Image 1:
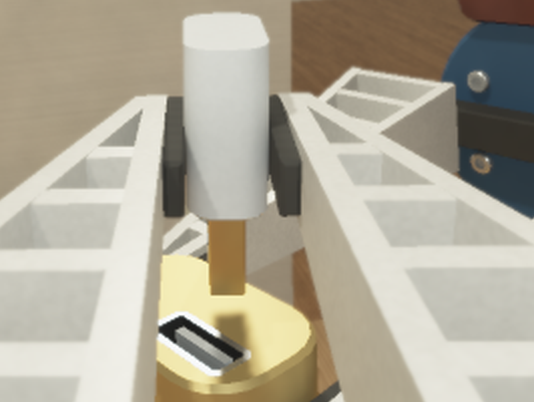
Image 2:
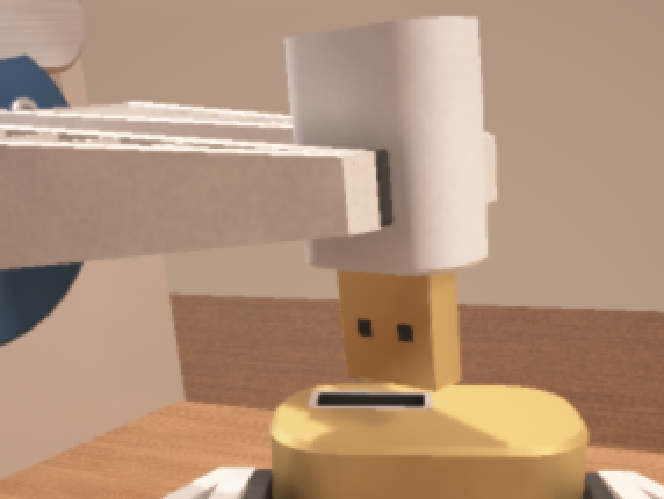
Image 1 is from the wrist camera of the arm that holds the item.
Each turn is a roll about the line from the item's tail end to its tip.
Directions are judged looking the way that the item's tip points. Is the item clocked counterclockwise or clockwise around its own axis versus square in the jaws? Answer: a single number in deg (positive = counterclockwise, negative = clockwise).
0
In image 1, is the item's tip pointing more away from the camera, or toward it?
Away
